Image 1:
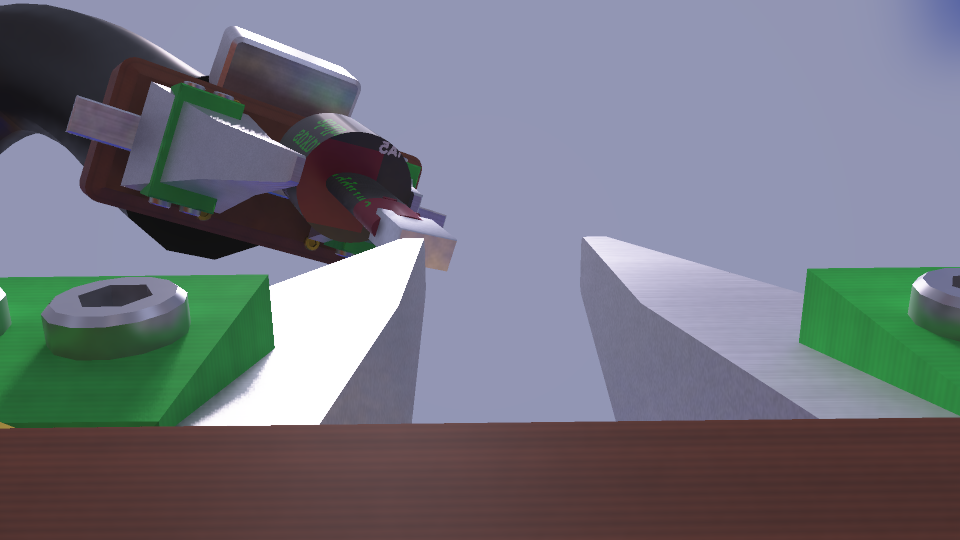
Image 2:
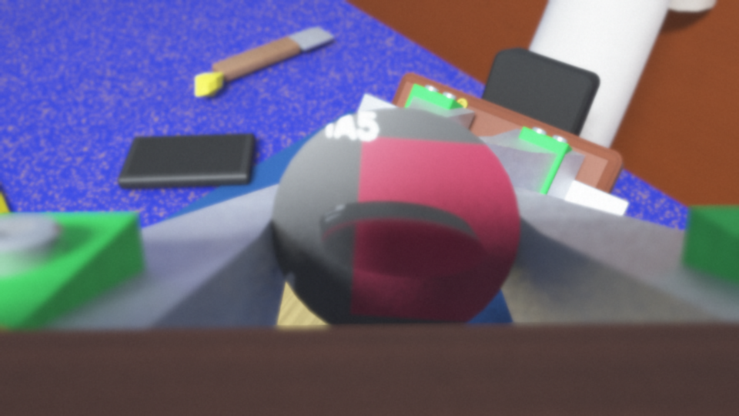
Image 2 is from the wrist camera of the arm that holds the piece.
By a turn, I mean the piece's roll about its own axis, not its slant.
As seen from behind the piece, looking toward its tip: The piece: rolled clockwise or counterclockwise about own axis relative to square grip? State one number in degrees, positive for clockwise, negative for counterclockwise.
4.7

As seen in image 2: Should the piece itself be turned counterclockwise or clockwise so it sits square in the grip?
Counterclockwise

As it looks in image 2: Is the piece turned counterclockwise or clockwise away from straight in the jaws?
Clockwise

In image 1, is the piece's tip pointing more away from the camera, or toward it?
Toward
